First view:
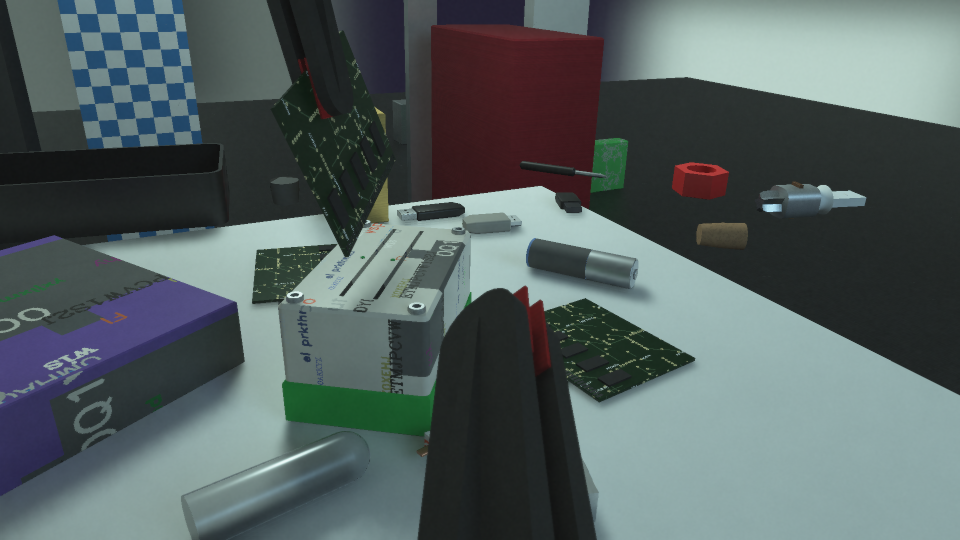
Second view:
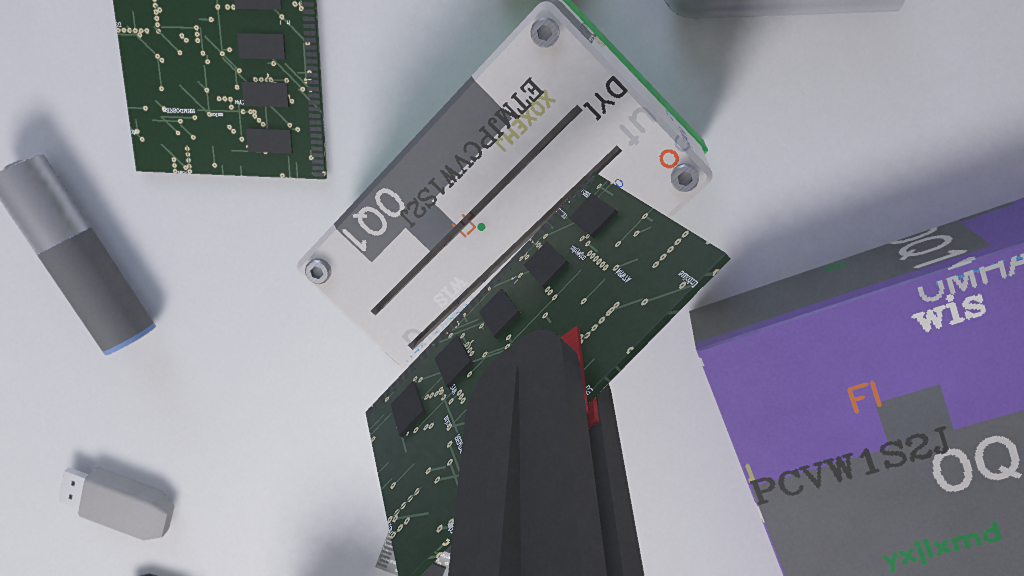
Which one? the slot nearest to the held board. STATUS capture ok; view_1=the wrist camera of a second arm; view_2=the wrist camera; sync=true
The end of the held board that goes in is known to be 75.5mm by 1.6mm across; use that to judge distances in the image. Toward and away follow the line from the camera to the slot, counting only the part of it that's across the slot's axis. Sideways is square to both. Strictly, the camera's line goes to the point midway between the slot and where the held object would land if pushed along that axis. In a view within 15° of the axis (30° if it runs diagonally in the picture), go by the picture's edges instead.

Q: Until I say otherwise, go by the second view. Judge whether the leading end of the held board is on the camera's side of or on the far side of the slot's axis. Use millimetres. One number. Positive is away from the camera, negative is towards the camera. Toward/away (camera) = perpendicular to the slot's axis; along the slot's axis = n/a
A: 4.0
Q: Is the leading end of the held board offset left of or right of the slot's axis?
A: left
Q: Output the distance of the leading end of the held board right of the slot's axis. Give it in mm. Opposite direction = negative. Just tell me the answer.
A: -2.1
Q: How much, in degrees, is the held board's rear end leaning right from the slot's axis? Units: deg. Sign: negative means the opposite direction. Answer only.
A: 20
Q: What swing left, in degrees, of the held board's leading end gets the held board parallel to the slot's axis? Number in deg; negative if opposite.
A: -20
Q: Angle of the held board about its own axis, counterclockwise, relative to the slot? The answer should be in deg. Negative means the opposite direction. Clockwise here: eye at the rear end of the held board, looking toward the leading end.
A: -1
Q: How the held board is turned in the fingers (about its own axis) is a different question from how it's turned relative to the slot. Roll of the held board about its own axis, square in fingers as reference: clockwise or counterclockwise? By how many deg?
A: 0°
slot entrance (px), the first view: [371, 258]
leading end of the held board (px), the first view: [373, 203]
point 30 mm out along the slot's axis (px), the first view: [368, 191]
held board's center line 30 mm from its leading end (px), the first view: [345, 141]
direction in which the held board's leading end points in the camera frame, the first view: [0.28, 0.78, 0.56]
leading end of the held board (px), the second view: [480, 295]
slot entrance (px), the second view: [508, 253]
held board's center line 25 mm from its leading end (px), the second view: [507, 337]
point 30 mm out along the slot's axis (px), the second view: [491, 294]
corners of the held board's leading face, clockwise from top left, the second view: [588, 176], [593, 181], [375, 410], [369, 406]
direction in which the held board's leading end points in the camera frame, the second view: [-0.25, -0.33, 0.91]
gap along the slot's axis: 23.5 mm
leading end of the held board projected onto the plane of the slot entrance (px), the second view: [495, 263]
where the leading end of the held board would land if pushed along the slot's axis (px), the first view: [375, 254]
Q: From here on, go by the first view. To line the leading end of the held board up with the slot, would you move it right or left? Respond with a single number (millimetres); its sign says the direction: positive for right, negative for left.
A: -1.9
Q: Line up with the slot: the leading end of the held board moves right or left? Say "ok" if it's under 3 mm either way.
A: ok
